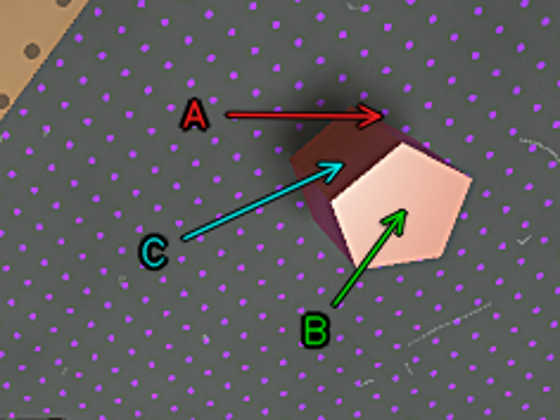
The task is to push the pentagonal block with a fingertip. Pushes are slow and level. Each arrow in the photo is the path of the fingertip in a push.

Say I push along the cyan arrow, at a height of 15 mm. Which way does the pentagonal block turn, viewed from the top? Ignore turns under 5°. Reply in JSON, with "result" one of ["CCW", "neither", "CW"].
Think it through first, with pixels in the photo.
The push goes from (184, 238) to (340, 164).
In the photo, it goes mostly right.
The center of mass is at (374, 187). Projected to the push's height, it's at (368, 182).
The push's line passes above the center of mass.
Pushing right, above the center of mass, turns it clockwise.
Answer: {"result": "CW"}
